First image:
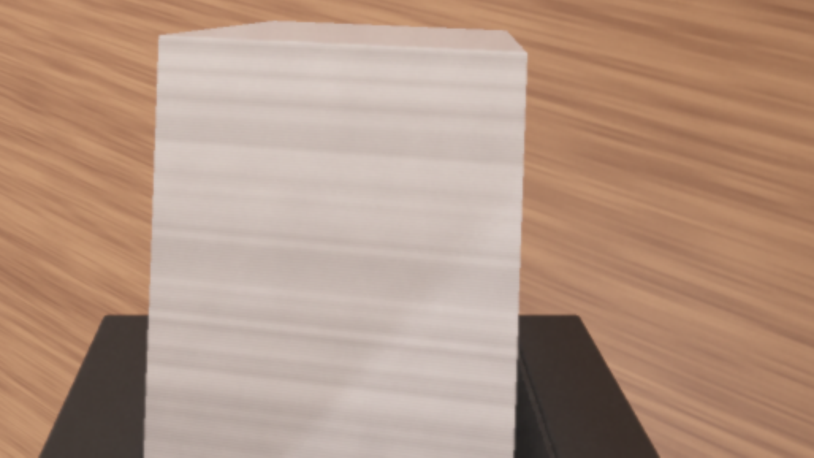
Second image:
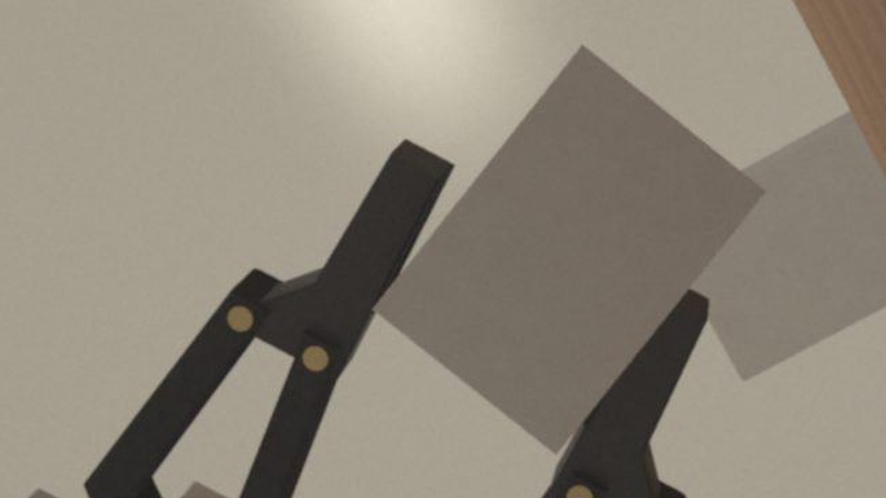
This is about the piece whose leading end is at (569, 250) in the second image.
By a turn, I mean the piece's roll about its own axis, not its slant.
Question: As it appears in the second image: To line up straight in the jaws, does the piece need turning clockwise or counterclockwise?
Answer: Counterclockwise
